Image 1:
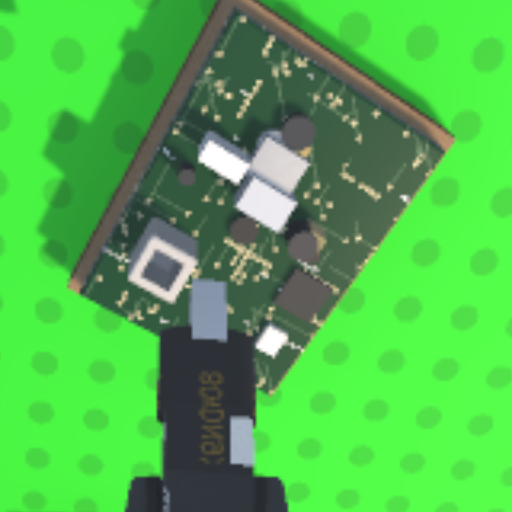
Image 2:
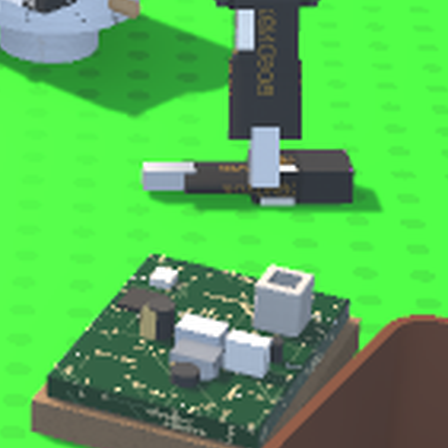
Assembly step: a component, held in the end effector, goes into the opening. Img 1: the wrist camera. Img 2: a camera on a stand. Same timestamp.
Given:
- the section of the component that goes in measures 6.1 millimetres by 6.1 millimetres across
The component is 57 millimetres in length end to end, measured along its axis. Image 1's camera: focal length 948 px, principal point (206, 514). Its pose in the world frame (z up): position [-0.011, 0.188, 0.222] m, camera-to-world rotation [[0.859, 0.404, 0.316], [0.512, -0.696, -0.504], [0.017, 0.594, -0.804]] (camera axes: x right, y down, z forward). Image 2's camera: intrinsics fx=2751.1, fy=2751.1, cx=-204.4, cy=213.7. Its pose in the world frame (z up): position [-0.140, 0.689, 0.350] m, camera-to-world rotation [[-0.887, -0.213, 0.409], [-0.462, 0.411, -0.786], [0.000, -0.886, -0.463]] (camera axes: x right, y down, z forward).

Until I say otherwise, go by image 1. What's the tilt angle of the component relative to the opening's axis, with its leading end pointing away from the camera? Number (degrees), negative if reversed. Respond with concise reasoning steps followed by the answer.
If it were straight, the component would be seen about 23° from end-on
It's seen about 46° from end-on
Its back end leans 46 - 23 = 23° farther from the camera, so its leading end points closer to the camera
Answer: -23

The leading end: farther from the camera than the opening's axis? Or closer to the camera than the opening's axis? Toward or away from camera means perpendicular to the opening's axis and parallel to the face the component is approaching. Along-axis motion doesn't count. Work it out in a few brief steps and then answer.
Image 1: leading end at (207, 291), opening at (162, 270)
Image 2: leading end at (264, 185), opening at (285, 279)
Let g be the gap along the axis, d the offset away from image 1's camera, and s the offset to the right in image 1
s ≈ 9.1 mm
In image 1 it looks 3.2 mm out along the axis: 0.38 g + 0.93 d - 0.05 s = 3.2
In image 2 it looks 21.3 mm out along the axis: 0.88 g + 0.46 d - 0.11 s = 21.3
Solving: g = 29.6 mm, d = -8.2 mm
Answer: closer

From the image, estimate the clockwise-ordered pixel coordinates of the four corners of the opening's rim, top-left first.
(155, 248), (184, 265), (168, 291), (140, 276)

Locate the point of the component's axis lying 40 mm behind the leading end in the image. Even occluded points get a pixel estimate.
(206, 473)

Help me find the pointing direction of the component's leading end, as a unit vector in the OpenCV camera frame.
[0.01, -0.86, 0.50]

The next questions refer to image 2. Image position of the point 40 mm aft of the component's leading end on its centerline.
(266, 14)

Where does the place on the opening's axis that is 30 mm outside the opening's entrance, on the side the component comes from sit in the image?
(295, 168)

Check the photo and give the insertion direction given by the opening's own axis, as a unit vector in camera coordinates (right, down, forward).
[0.00, 0.89, 0.46]

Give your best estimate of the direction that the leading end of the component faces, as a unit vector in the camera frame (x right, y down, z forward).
[0.00, 1.00, 0.08]

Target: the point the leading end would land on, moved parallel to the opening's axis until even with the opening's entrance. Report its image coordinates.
(254, 296)

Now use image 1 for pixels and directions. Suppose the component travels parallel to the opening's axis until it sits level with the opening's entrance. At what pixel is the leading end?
(205, 234)
